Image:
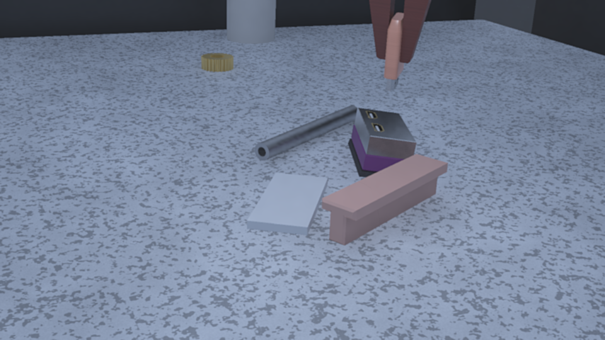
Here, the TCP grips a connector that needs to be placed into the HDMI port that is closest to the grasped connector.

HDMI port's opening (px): x=378, y=127
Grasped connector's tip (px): x=392, y=86
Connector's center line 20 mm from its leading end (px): x=395, y=57
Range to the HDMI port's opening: 47.5 cm
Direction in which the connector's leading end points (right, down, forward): [-0.02, 0.85, 0.52]
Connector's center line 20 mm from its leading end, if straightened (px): x=398, y=55
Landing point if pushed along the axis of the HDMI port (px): x=383, y=129
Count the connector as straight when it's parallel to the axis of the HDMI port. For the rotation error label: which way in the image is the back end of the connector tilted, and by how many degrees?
Left, 6°
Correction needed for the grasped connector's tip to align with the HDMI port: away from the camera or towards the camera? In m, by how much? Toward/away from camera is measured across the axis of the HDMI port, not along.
Unclear from this view: probably between 0.0010 m towards and 0.0090 m away. A closer look or another angle would help.
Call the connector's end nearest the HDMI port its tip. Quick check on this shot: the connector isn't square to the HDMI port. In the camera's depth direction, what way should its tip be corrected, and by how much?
Toward the camera, 12°
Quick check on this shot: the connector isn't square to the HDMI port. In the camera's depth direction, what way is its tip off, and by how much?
Away from the camera, 12°
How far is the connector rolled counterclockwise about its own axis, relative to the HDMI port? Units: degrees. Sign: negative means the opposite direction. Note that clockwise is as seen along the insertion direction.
-24
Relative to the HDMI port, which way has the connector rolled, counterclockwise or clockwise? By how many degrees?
24 degrees clockwise
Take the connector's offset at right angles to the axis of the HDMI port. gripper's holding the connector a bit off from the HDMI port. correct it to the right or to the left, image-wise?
to the left
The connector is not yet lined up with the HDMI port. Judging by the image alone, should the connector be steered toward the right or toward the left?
Toward the left
